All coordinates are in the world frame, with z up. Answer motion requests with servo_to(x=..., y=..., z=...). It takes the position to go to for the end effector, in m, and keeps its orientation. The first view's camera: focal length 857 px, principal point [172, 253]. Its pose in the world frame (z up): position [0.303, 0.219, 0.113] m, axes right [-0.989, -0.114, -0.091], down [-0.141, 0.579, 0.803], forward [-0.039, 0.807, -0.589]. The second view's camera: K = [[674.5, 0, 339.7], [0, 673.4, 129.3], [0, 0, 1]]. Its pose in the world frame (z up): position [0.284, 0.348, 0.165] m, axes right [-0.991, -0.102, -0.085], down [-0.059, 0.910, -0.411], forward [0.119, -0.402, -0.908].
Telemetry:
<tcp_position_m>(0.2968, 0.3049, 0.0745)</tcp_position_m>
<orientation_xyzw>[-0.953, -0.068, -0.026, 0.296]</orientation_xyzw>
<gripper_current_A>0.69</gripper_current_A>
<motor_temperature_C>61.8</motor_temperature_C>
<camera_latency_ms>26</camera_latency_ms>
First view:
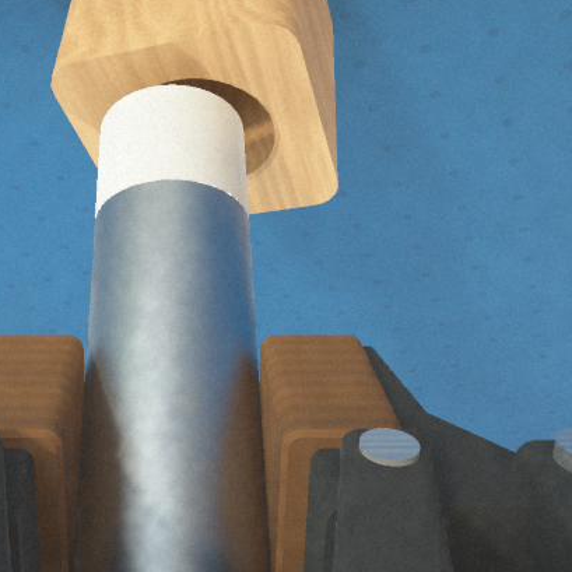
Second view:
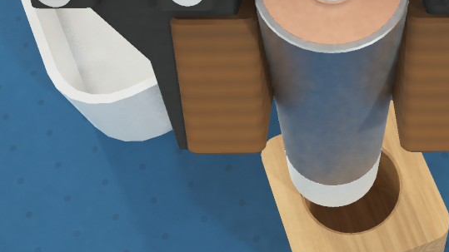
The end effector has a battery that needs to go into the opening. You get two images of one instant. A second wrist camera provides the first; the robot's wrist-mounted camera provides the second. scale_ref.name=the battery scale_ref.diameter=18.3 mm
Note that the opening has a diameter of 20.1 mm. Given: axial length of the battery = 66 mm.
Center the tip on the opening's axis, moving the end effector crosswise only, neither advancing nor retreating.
servo_to(x=0.2930, y=0.3081, z=0.0745)
